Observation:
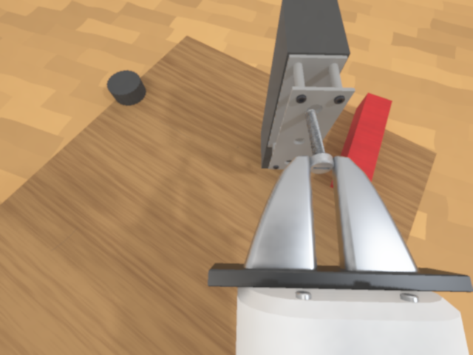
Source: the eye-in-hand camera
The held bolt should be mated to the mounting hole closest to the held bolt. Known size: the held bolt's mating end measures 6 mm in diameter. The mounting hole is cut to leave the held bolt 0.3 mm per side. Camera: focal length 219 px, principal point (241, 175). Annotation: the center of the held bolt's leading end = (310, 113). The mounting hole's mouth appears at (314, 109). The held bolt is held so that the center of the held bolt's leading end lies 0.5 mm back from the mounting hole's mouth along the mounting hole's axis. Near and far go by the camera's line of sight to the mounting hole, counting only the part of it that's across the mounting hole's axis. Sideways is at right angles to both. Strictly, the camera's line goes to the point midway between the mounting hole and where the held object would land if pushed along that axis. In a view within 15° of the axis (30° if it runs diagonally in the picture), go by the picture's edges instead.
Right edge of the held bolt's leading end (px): (315, 111)
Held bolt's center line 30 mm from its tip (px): (319, 157)
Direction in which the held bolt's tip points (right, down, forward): [0.01, -0.86, 0.51]
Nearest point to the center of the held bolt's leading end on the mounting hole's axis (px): (314, 110)
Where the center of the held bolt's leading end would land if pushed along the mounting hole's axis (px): (310, 112)

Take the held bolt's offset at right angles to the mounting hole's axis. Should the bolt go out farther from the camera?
No

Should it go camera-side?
Yes.

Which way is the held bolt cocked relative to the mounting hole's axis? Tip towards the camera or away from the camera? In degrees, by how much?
Away, 7°

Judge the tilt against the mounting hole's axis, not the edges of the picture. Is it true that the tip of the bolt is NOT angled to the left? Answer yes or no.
no
